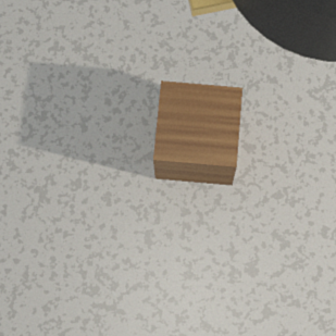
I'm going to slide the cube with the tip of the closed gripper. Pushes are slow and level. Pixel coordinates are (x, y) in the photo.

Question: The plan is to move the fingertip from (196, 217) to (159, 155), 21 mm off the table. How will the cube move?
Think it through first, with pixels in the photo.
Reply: In the photo, it goes mostly up.
The center of mass is at (197, 134).
The push's line passes left of the center of mass.
Pushing up, left of the center of mass, turns it clockwise.
Answer: It slides, and turns clockwise by about 20° (seen from above).
